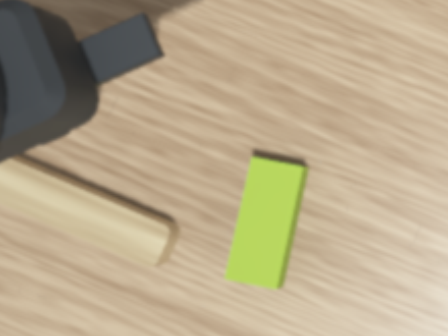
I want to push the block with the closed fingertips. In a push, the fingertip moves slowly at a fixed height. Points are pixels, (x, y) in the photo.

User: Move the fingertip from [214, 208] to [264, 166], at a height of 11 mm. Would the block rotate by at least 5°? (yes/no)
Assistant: yes
